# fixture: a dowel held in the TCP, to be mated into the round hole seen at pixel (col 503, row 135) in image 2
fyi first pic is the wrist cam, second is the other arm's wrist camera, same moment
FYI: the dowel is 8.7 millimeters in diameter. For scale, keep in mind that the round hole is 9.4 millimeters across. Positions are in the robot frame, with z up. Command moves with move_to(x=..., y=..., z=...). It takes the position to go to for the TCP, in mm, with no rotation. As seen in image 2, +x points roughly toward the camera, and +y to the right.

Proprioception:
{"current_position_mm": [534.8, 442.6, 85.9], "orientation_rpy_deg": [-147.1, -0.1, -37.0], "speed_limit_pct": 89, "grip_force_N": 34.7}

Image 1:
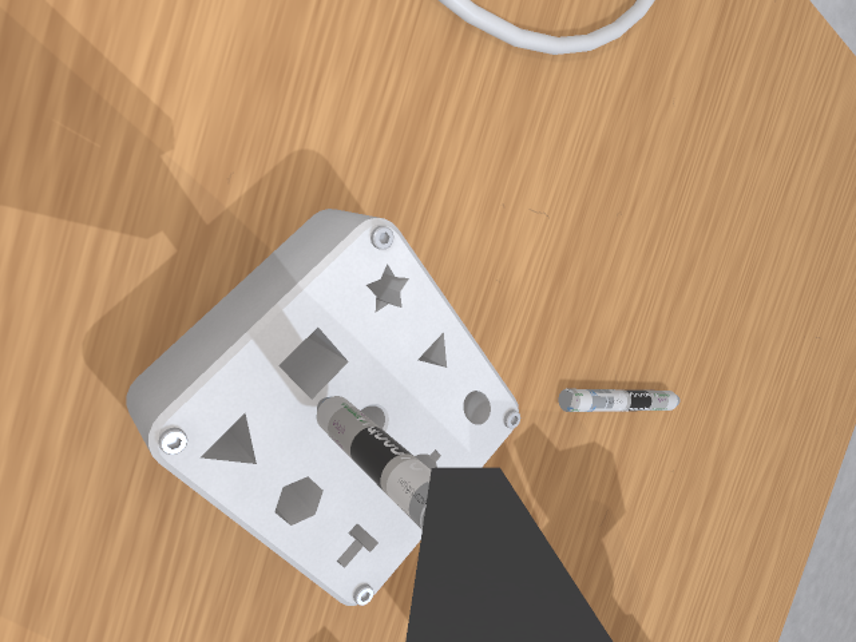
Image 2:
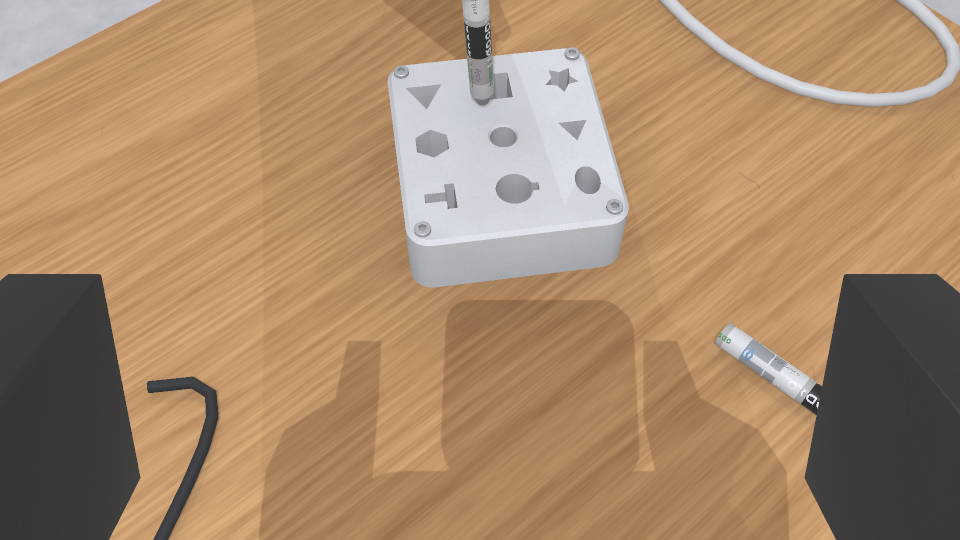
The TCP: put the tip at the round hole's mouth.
move_to(x=549.9, y=447.7, z=83.6)
